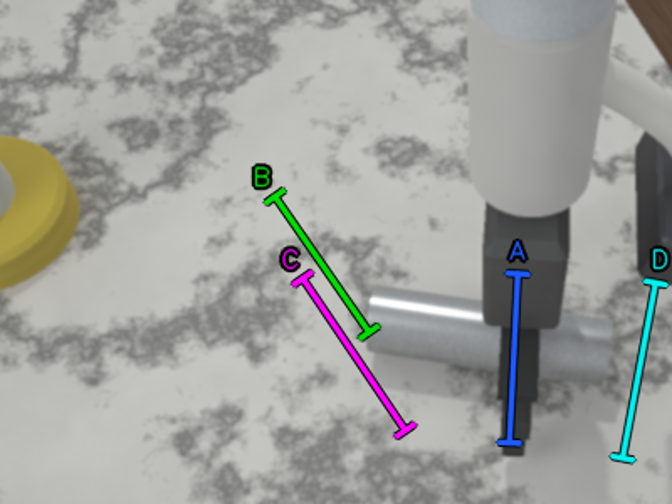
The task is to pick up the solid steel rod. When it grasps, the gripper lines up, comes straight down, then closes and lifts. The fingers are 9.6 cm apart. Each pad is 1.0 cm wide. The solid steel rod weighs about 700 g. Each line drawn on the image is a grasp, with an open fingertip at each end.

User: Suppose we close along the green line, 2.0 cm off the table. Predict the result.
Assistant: A finger hits the solid steel rod on the way in.
